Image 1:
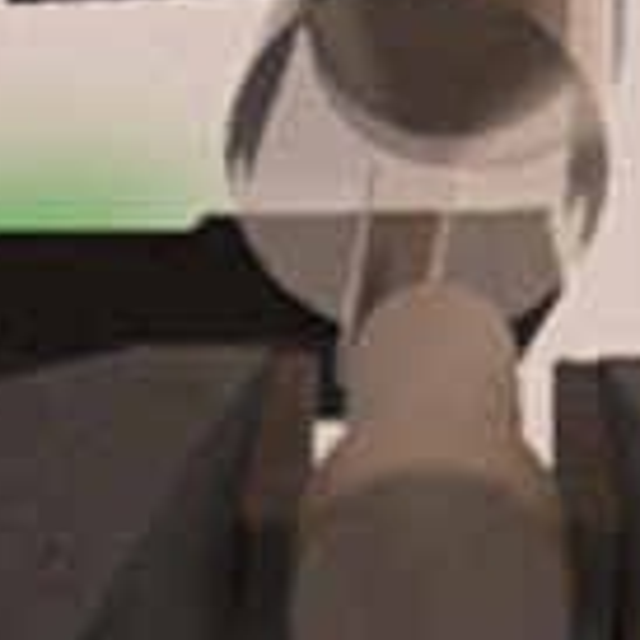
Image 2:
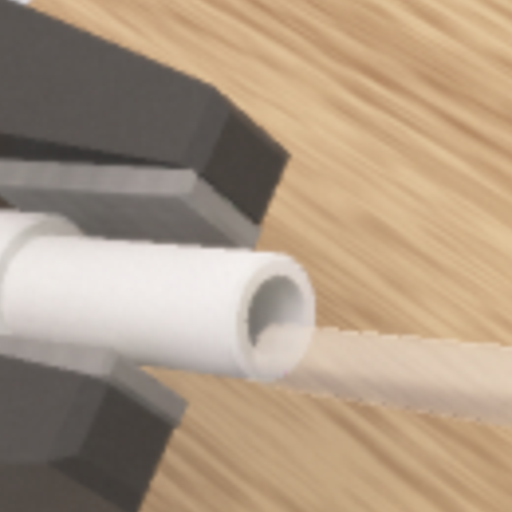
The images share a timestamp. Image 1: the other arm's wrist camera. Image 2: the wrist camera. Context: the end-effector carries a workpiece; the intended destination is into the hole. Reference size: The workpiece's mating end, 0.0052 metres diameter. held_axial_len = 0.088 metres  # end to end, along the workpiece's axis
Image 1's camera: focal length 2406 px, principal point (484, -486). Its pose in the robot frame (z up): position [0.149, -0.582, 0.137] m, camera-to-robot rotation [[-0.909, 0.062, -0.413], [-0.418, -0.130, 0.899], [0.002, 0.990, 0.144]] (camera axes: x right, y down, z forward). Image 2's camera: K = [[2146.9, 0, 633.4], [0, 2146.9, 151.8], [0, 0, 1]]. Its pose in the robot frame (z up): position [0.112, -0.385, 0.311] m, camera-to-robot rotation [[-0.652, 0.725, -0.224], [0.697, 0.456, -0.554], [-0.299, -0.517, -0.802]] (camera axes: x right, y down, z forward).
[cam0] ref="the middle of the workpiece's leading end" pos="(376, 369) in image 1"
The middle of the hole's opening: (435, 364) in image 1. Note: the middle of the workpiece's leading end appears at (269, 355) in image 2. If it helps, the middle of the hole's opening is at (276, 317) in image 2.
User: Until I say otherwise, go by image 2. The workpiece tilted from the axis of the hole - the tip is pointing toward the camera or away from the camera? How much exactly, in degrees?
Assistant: 13 degrees toward

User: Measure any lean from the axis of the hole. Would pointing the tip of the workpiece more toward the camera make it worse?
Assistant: Yes

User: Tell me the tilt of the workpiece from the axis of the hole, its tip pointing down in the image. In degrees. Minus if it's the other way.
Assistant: -1

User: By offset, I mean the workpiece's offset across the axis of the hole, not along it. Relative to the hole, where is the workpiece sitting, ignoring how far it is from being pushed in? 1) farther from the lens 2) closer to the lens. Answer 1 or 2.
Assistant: 2
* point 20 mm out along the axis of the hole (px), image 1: (437, 253)
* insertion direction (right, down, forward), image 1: [0.01, -0.02, -1.00]
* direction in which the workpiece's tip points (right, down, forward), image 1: [-0.06, 0.19, -0.98]
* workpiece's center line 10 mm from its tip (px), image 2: (407, 373)
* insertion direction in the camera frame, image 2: [-0.84, -0.04, 0.54]
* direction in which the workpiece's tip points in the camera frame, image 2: [-0.93, -0.08, 0.35]
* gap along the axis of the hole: 1.6 mm
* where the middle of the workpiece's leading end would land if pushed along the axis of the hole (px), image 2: (252, 353)
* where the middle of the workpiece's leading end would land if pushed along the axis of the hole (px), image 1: (375, 379)
